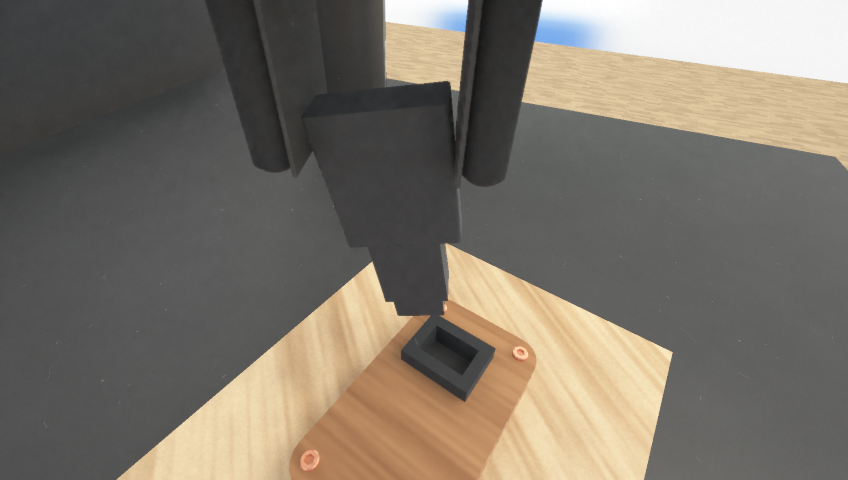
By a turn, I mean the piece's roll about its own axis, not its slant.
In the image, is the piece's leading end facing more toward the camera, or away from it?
away
